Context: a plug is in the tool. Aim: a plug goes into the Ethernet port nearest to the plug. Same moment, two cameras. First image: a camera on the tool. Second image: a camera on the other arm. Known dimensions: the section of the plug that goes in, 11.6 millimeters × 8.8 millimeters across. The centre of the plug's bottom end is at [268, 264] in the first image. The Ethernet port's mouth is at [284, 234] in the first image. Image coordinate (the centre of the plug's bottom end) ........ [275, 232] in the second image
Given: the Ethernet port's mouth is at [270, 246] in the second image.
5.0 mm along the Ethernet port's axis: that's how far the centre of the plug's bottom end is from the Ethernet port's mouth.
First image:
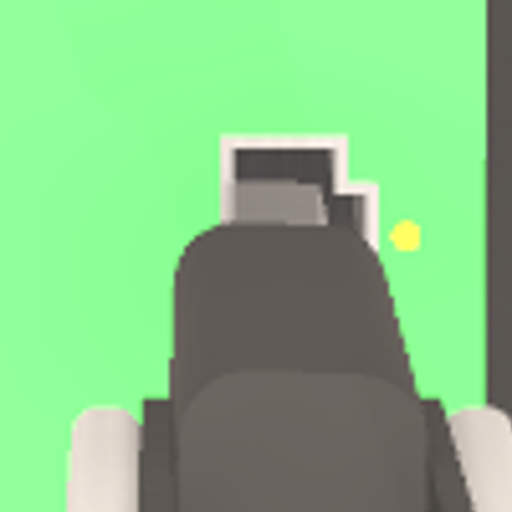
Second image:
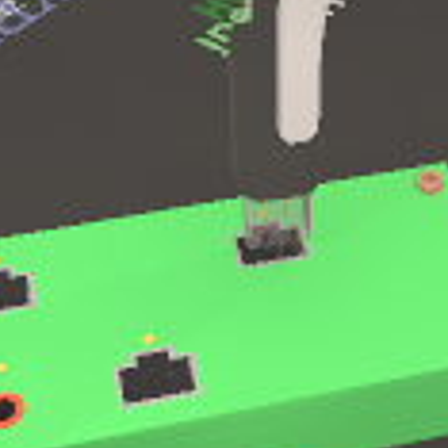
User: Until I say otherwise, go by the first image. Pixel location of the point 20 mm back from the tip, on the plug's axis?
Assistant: [281, 359]

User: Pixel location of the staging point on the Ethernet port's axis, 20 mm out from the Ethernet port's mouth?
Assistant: [294, 323]

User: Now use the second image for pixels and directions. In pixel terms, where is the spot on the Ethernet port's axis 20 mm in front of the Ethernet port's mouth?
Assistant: [270, 171]

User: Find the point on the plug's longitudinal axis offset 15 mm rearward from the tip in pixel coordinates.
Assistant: [275, 174]

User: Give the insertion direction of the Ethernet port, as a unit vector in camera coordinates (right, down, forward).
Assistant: [0.01, 0.71, 0.71]

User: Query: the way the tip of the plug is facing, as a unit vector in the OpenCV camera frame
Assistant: [0.01, 0.72, 0.70]

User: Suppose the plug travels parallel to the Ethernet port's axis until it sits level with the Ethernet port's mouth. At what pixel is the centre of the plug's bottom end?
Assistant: [275, 250]

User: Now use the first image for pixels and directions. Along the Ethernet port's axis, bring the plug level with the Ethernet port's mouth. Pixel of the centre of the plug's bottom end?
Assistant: [266, 244]

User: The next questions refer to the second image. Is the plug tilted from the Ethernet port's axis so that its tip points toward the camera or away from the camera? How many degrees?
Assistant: toward, 0.7 degrees

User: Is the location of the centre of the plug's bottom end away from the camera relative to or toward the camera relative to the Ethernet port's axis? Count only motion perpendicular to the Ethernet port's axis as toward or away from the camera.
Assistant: toward

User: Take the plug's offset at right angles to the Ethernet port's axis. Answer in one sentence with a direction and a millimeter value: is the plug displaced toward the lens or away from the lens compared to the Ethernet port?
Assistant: It is displaced 1.1 mm toward the lens.

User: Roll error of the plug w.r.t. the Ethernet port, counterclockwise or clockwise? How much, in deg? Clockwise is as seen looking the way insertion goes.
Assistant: clockwise, 1.8 degrees

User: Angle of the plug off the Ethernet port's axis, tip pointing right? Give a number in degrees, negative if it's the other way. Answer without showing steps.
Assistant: 0.2
